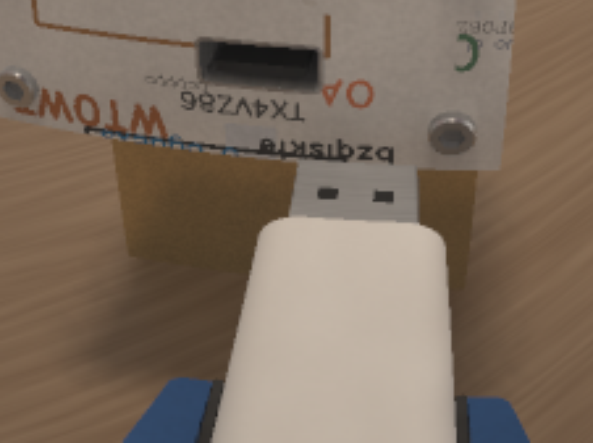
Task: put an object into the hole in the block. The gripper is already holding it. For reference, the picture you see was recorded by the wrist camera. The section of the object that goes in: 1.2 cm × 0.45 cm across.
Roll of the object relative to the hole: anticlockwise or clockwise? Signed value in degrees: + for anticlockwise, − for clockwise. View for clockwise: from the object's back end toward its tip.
-2

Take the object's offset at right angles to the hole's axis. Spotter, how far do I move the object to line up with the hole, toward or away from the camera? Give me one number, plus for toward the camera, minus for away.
+7.2 mm

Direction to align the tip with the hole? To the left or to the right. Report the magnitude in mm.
Left, 12.9 mm

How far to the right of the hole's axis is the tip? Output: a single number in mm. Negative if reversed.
12.9

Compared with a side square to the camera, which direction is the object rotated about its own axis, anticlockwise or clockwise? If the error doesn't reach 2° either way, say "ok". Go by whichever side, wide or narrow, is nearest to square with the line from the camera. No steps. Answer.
ok

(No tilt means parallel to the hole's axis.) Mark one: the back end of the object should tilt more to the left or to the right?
left

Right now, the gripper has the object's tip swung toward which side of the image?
Left

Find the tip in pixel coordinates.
(356,177)

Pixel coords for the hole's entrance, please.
(258,66)

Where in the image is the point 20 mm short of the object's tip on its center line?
(346,314)

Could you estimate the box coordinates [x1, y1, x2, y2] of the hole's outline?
[198, 39, 319, 91]

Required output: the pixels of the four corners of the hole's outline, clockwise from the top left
(198,39), (319,49), (319,91), (201,80)

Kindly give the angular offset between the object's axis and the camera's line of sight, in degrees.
38°

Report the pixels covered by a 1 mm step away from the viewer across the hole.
7.8

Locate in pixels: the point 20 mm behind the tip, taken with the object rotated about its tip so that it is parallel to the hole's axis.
(332,313)

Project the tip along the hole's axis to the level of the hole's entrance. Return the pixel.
(362,148)
